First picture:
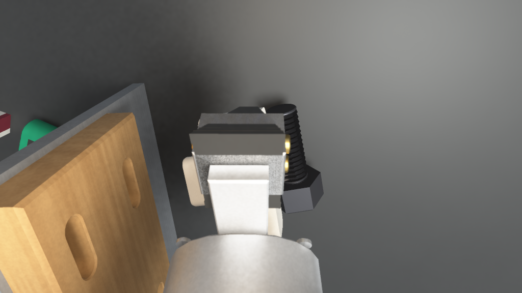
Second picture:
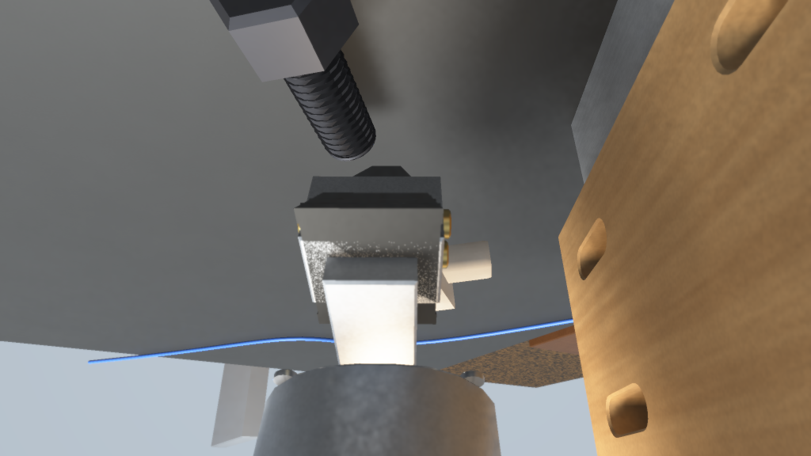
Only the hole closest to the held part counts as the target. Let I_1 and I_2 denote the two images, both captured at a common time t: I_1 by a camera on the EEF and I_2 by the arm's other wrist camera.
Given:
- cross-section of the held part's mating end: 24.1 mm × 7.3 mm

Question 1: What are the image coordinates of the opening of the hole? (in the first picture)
(131, 183)
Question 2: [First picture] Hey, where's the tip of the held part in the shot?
(189, 182)
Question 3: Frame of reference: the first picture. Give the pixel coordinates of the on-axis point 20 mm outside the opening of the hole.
(173, 182)
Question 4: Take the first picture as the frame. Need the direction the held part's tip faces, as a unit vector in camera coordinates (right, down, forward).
[-0.98, 0.13, 0.15]
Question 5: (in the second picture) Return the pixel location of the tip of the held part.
(489, 260)
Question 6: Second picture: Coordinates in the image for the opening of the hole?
(590, 250)
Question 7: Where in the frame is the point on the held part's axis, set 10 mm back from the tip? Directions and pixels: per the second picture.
(454, 264)
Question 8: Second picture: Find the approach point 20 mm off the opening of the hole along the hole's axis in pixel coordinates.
(518, 253)
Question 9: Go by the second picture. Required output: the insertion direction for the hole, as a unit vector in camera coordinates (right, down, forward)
[1.00, -0.04, -0.05]
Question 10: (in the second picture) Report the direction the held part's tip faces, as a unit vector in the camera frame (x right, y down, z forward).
[0.98, -0.14, -0.14]
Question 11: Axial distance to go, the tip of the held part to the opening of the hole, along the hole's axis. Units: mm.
28.2 mm
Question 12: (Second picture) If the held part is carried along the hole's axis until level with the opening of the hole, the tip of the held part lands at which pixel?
(590, 256)
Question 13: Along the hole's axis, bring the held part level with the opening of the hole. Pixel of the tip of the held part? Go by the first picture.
(130, 183)
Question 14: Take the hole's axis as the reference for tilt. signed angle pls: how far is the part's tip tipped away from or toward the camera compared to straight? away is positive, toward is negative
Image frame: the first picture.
+6.5°
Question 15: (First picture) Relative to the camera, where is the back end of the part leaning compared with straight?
Toward the camera
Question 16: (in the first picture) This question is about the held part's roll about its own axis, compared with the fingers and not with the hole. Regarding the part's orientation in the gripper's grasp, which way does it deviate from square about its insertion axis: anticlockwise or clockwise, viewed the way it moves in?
Clockwise
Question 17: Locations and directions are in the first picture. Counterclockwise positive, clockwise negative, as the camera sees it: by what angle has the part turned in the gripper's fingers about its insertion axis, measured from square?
-30.1°
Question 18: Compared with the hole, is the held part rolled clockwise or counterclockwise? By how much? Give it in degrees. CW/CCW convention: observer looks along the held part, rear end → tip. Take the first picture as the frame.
Clockwise, 11.7°
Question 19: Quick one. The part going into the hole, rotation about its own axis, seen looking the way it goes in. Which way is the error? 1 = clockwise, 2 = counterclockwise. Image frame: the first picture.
1
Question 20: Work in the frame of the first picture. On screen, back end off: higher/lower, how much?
Higher, 4.9°
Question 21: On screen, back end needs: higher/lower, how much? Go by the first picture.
Lower, 4.9°
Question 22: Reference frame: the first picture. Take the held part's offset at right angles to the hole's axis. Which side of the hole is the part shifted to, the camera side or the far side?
The camera side, 1.6 mm.
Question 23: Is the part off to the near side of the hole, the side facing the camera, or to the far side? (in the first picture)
near
